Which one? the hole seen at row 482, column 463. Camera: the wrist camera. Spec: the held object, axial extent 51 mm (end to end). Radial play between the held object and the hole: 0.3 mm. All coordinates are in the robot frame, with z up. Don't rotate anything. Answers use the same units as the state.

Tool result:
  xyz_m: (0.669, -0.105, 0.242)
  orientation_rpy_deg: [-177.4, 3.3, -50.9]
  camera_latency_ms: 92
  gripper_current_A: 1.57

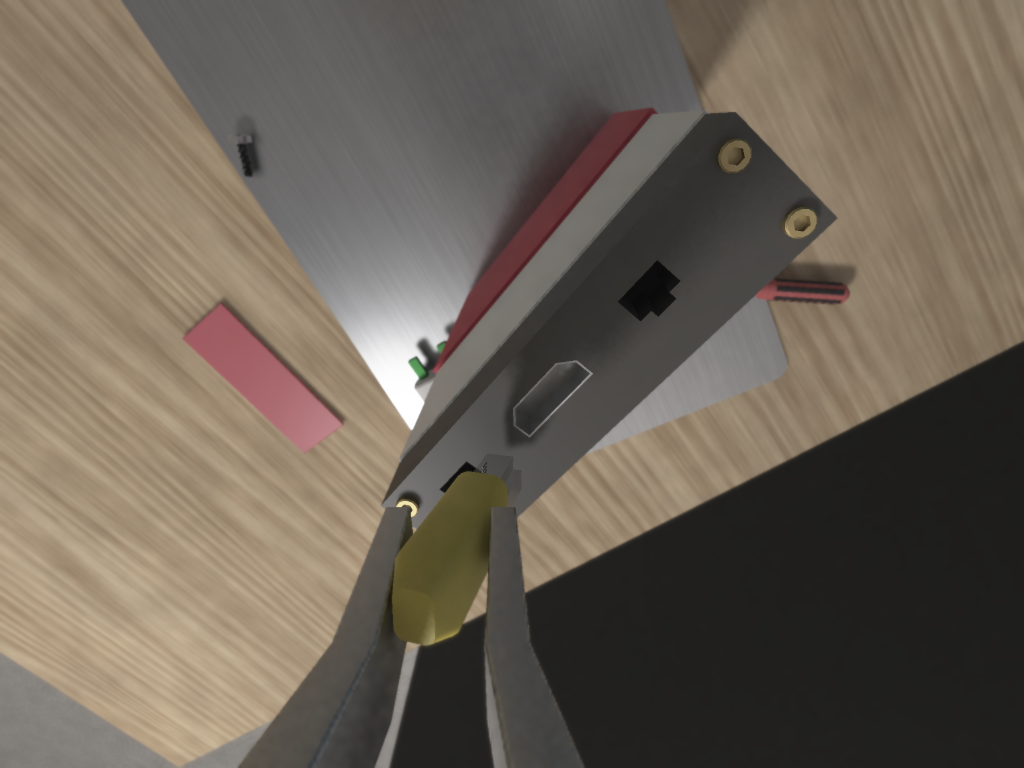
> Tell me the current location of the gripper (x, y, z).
(0.669, -0.105, 0.242)
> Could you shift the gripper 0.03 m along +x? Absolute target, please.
(0.699, -0.105, 0.242)
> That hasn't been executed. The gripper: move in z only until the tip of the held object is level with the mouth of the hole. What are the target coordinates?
(0.669, -0.105, 0.234)
